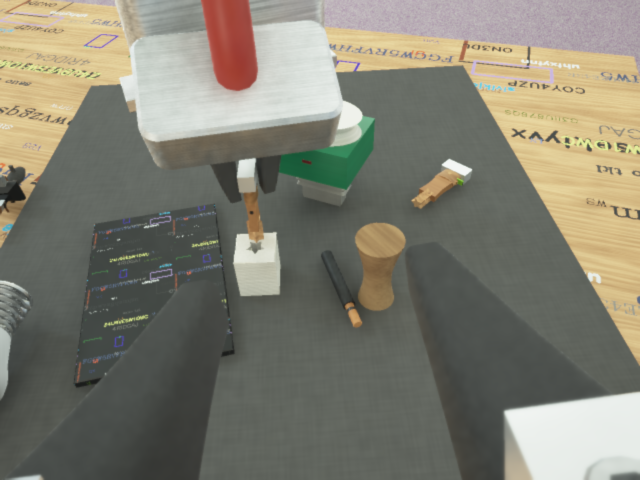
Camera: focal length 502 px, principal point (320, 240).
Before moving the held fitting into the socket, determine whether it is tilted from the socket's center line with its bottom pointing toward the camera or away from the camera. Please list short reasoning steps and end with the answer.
Bottom at (256, 237)
50 mm back along its center line: (248, 173)
If it were straight, that would be at (245, 170)
The difference has a component of 3.0 px toward the camera
At about 1.12 px/mm, that's 3.0 / 1.12 = 2.7 mm
Its tail end leans asin(2.7 / 50) = 3° that way, so its bottom points away from the camera
Answer: Away
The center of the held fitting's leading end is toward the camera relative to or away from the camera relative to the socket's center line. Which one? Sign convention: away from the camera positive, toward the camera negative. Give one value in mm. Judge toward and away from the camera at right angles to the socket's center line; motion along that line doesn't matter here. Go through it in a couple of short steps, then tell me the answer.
Bottom at (256, 237), socket at (255, 247)
Gap along the axis ≈ 0.4 mm
Pushed straight in, it lands at (256, 238)
Its miss has a component of 8.7 px away from the camera
Scale that way ≈ 1.16 px/mm
Offset = 8.7 / 1.16 = 7.5 mm
Answer: +7.5
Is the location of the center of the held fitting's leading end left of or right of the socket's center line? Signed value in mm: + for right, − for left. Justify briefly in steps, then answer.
Bottom at (256, 237), socket at (255, 247)
Gap along the axis ≈ 0.4 mm
Pushed straight in, it lands at (256, 238)
Its miss has a component of 2.9 px right
Scale that way ≈ 1.69 px/mm
Offset = 2.9 / 1.69 = 1.7 mm
Answer: +1.7
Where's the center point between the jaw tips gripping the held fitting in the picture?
(250, 192)
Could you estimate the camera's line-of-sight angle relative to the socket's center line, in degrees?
46 degrees
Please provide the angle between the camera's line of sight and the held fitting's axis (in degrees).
44 degrees
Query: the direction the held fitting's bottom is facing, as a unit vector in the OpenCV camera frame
[0.00, 0.68, 0.73]
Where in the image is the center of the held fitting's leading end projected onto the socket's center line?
(255, 246)
